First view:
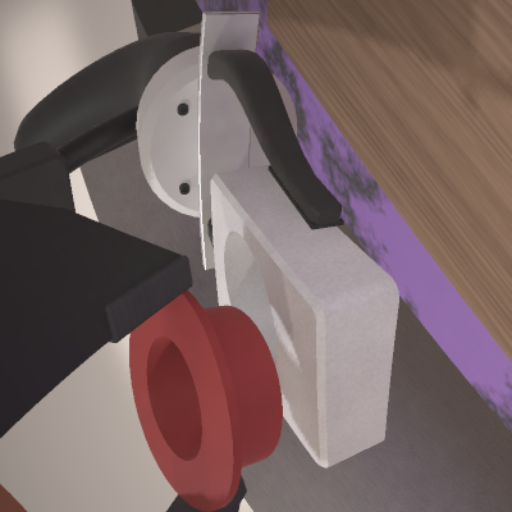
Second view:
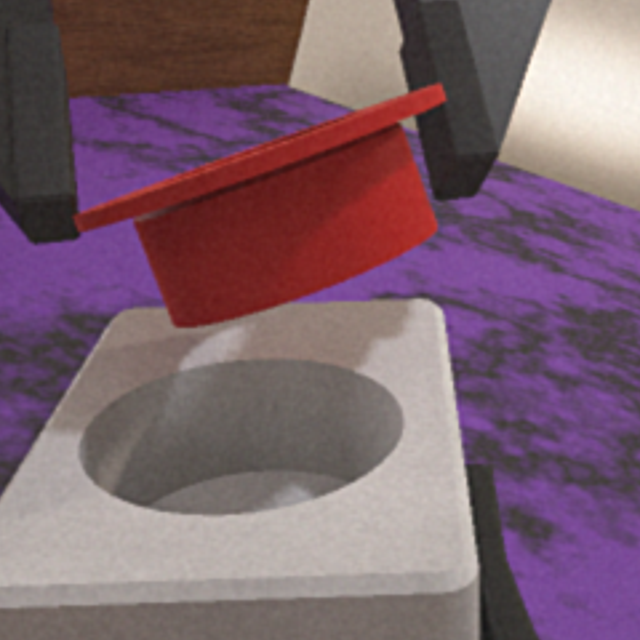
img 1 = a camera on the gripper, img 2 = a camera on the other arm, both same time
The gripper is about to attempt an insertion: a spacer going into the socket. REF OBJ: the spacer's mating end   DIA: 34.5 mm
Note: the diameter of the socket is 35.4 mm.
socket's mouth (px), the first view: (247, 303)
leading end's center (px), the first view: (235, 384)
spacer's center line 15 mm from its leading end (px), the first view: (176, 398)
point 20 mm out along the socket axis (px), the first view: (171, 326)
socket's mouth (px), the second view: (244, 425)
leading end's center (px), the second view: (306, 272)
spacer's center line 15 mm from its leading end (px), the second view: (263, 158)
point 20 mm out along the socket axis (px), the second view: (230, 254)
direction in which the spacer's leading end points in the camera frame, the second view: [0.33, 0.93, 0.12]
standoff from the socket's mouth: 11.2 mm
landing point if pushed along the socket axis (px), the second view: (310, 355)
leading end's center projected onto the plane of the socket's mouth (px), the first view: (279, 368)
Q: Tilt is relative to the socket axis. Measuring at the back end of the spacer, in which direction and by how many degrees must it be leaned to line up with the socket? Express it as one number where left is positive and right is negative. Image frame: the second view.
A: -16°
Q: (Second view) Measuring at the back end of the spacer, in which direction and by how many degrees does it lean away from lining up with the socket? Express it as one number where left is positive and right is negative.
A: +16°
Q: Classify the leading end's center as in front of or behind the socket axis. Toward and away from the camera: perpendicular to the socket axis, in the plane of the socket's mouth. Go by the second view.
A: behind
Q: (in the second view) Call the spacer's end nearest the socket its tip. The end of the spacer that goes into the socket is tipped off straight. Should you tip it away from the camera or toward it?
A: away
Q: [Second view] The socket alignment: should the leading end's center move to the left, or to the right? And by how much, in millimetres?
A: left, 8.3 mm
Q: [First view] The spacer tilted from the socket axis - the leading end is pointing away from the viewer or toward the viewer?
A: away
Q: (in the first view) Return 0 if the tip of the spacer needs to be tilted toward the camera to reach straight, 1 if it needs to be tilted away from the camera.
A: 0
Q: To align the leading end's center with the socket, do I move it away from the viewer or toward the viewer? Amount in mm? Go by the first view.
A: away, 9.4 mm
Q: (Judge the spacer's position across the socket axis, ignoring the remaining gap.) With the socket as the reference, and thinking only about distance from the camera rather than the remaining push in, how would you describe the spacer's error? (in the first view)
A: Closer to the camera than the target
